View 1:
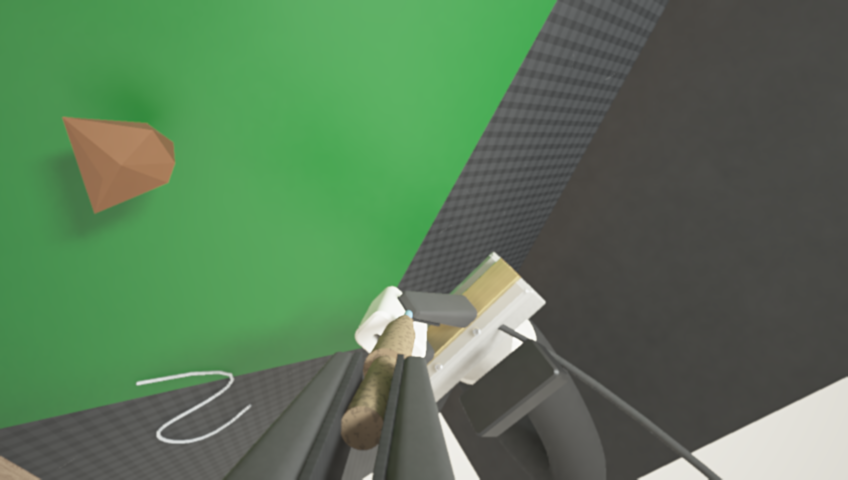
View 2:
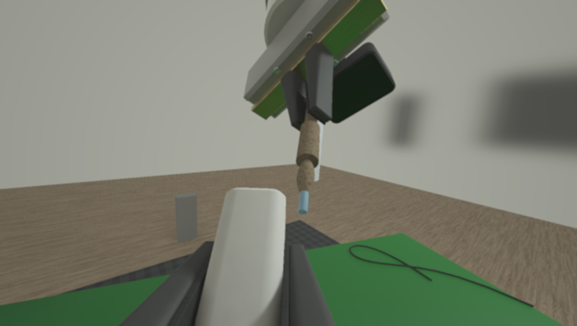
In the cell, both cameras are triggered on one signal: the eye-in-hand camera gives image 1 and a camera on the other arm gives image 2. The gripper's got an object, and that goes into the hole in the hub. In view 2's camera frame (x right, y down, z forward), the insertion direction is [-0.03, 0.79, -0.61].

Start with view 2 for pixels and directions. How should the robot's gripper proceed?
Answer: Tilt the object's back end 6° left and 7° toward the camera, pivoting on its leading end. Move the object 17 mm left and 3 mm away from the camera. Then guide it straight in.
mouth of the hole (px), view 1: (376, 338)
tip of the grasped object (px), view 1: (407, 314)
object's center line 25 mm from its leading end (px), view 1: (400, 332)
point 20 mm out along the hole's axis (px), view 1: (366, 364)
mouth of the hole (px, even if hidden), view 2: (257, 213)
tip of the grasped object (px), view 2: (302, 212)
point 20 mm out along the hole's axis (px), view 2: (262, 172)
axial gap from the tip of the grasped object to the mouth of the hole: 0 mm
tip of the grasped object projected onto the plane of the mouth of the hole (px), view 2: (302, 213)
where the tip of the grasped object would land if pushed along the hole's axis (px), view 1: (408, 314)
